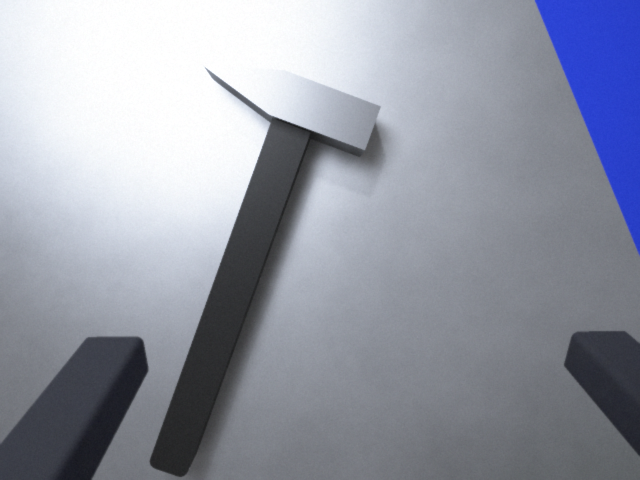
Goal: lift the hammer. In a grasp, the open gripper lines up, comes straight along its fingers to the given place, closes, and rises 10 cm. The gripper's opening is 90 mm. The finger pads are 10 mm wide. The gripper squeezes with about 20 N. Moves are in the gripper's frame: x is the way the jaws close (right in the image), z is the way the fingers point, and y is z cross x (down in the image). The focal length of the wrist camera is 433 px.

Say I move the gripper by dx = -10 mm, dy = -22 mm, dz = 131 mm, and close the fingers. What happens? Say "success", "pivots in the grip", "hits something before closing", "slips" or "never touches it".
never touches it

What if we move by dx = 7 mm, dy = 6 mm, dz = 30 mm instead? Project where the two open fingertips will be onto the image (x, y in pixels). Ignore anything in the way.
(213, 302) and (528, 299)

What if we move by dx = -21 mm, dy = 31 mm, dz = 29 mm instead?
(126, 378) and (423, 374)

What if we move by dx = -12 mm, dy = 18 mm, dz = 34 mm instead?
(156, 332) and (452, 329)

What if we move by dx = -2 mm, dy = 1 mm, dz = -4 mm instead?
(135, 365) and (565, 359)
